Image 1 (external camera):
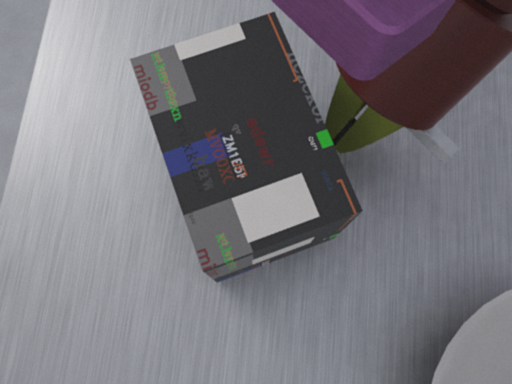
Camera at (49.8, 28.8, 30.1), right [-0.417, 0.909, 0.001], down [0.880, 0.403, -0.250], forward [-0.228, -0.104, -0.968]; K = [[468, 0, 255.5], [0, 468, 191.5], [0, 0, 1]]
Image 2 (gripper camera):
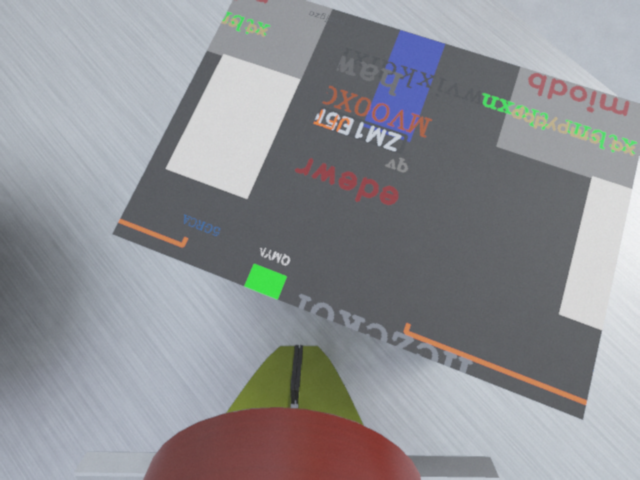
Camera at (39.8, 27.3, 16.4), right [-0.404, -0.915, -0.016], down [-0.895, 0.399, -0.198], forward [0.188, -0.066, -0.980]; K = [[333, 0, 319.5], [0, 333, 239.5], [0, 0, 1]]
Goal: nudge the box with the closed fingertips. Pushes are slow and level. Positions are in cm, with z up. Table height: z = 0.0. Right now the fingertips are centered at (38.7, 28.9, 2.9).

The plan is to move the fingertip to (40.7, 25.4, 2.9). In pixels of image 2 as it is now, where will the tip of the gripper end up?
(359, 265)

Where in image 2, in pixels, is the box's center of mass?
(367, 214)

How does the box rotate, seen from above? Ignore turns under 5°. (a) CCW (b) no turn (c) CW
a

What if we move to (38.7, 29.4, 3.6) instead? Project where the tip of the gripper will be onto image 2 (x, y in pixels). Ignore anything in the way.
(287, 359)

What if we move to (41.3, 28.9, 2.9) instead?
(273, 288)

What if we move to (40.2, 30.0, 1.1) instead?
(268, 323)

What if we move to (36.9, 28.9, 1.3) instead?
(318, 386)

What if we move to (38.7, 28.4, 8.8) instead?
(303, 375)

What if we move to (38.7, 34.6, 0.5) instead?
(188, 397)
